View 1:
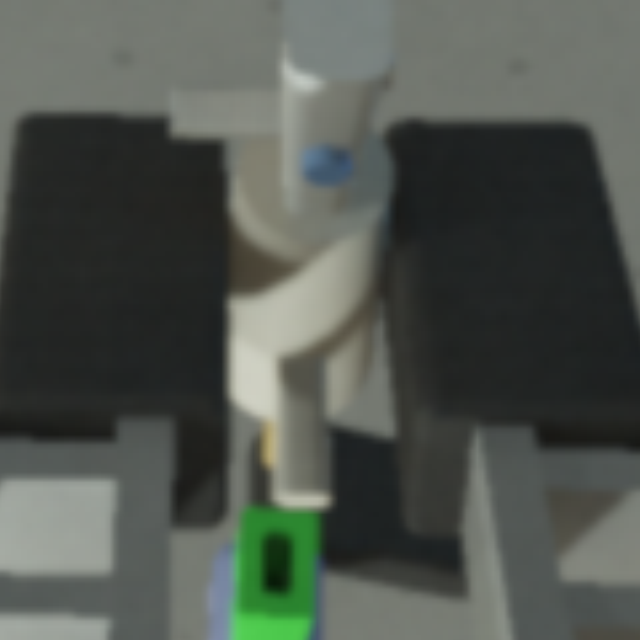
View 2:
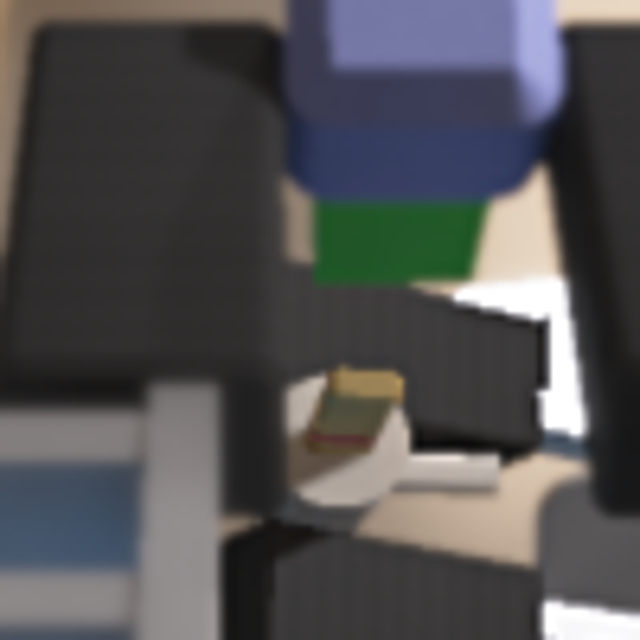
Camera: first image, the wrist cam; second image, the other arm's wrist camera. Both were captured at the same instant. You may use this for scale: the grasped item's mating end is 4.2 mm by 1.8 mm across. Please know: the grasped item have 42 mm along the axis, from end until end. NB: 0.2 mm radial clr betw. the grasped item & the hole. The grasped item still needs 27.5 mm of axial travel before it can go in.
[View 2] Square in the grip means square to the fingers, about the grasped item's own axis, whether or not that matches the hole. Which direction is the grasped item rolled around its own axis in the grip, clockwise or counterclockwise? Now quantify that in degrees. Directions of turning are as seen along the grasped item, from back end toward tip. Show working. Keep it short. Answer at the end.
Across its tip, its midline runs from (335, 381) to (395, 384)
Square in the fingers, that would run from (335, 381) to (395, 384)
So it's rolled about 0°
Answer: 0°
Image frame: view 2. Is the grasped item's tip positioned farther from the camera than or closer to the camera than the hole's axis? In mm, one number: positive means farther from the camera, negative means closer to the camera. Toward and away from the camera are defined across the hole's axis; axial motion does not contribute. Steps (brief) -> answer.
View 2: tip at (365, 383), hole at (392, 233)
View 1: tip at (280, 436), hole at (277, 562)
Let g be the gap along the axis, d the offset away from view 2's camera, and s the offset to the right in view 2
s ≈ -0.3 mm
In view 2 it looks 8.6 mm out along the axis: 0.36 g - 0.93 d = 8.6
In view 1 it looks -1.3 mm across the axis (right is positive): -0.95 d + 0.31 s = -1.3
Solving: g = 27.2 mm, d = 1.3 mm
Answer: 1.3
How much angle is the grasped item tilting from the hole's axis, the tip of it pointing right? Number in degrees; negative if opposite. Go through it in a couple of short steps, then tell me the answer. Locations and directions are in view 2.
Tip at (365, 383)
30 mm back along its center line: (304, 513)
If it were straight, that would be at (348, 515)
The difference has a component of 43.6 px left
At about 14.77 px/mm, that's 43.6 / 14.77 = 3.0 mm
Its back end leans asin(3.0 / 30) = 6° that way, so its tip points right
Answer: 6
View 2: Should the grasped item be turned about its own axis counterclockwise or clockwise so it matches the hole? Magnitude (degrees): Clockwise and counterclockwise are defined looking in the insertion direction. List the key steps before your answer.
Across its tip, its midline runs from (335, 381) to (395, 384)
Matched to the hole, that would run from (335, 382) to (395, 383)
So it's rolled about 2° counterclockwise
Answer: 2° clockwise
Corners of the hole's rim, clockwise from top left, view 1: (262, 529), (294, 531), (292, 596), (260, 594)
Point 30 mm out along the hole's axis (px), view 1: (306, 426)
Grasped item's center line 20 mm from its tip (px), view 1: (302, 269)
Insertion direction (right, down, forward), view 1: [0.00, 0.36, 0.93]
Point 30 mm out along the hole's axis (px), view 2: (367, 417)
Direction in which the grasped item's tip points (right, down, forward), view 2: [0.10, -0.36, -0.93]
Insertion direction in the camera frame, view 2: [0.00, -0.37, -0.93]
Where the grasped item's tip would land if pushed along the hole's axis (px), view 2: (388, 207)
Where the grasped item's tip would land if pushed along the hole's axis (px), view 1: (258, 559)
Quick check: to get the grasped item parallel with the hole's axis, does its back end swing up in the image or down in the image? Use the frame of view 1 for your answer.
Down
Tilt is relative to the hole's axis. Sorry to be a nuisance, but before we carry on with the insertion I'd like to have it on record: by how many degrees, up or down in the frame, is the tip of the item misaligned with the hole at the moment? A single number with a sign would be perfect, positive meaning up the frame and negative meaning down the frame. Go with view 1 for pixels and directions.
-6°
